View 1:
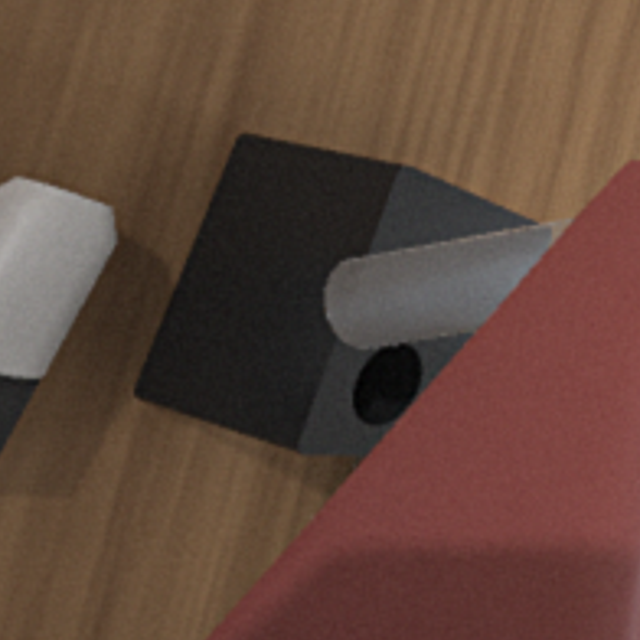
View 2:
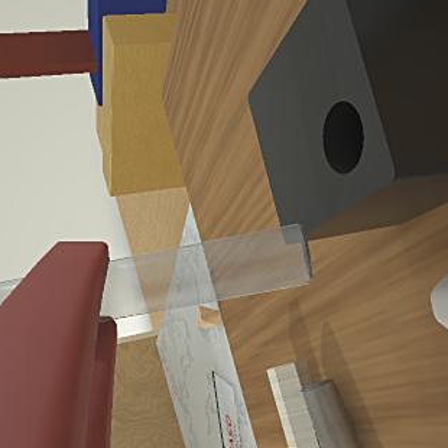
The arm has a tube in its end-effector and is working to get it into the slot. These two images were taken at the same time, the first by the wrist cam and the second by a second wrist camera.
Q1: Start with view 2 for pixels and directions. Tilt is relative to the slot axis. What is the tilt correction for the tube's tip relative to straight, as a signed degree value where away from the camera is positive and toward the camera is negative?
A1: +22°

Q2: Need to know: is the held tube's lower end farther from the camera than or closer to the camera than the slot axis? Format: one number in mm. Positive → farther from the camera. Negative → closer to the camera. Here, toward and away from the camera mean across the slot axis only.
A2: 8.7

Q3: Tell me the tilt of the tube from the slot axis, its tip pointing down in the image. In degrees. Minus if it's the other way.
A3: -3

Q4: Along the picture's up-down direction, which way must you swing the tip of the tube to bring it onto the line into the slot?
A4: Downward
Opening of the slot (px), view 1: (389, 384)
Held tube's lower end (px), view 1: (356, 304)
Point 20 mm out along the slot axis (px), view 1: (459, 404)
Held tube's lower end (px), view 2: (306, 253)
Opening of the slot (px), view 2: (341, 138)
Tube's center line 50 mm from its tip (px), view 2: (143, 284)
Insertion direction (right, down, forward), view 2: [0.94, -0.19, 0.27]
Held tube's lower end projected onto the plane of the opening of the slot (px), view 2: (336, 247)
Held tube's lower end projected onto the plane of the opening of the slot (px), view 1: (316, 294)

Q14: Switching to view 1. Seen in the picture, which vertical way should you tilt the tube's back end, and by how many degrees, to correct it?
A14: Down, 22°

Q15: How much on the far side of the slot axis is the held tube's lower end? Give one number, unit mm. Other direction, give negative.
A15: -28.6
